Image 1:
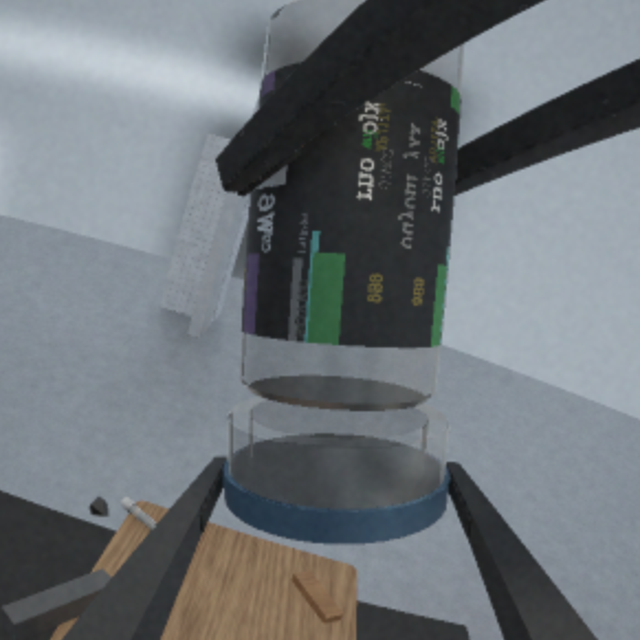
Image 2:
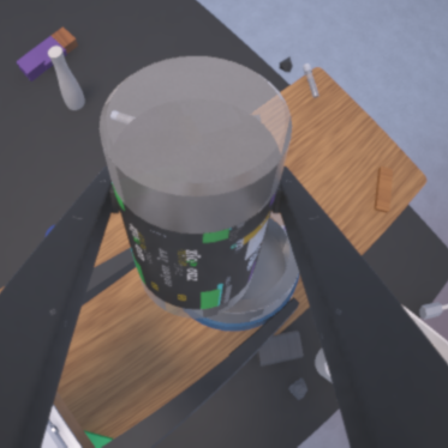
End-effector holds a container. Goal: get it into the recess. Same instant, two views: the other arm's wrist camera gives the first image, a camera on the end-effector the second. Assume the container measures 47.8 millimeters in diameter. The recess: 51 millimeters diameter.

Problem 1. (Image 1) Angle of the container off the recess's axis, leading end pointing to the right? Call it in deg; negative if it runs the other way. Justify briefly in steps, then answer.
Leading end at [337, 390]
50 mm back along its center line: [353, 185]
If it were straight, that would be at [346, 183]
The difference has a component of 6.2 px to the right
At about 4.26 px/mm, that's 6.2 / 4.26 = 1.5 mm
Its rear end leans asin(1.5 / 50) = 2° that way, so its leading end points to the left
So: -2

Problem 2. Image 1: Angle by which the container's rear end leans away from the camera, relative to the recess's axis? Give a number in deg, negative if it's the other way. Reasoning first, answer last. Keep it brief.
If it were straight, the container would be seen about 78° from end-on
It's seen about 79° from end-on
Its rear end leans 79 - 78 = 1° further from the camera, so its leading end points nearer to the camera
So: 1

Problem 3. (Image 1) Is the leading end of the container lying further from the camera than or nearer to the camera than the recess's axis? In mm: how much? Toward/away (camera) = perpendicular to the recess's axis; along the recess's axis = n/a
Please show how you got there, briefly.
Image 1: leading end at [337, 390], recess at [338, 413]
Image 2: leading end at [195, 266], recess at [234, 249]
Let g be the gap along the axis, d the offset away from image 1's camera, and s the offset to the right in image 1
s ≈ -0.6 mm
In image 1 it looks 5.5 mm out along the axis: 0.97 g + 0.25 d = 5.5
In image 2 it looks -15.7 mm across the axis (right is positive): 0.69 d + 0.72 s = -15.7
Solving: g = 11.4 mm, d = -22.1 mm
So: Nearer, 22.1 mm
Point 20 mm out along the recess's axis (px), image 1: [341, 343]
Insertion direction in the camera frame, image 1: [-0.05, 0.96, 0.29]
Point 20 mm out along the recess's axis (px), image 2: [236, 228]
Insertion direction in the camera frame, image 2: [0.04, 0.69, 0.72]
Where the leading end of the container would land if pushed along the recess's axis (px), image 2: [196, 276]
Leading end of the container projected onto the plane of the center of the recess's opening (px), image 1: [335, 435]

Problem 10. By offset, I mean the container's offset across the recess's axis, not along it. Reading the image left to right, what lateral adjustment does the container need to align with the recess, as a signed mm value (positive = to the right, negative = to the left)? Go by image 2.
+17.2 mm

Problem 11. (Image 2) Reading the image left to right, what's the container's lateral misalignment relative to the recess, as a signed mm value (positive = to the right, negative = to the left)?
-17.2 mm
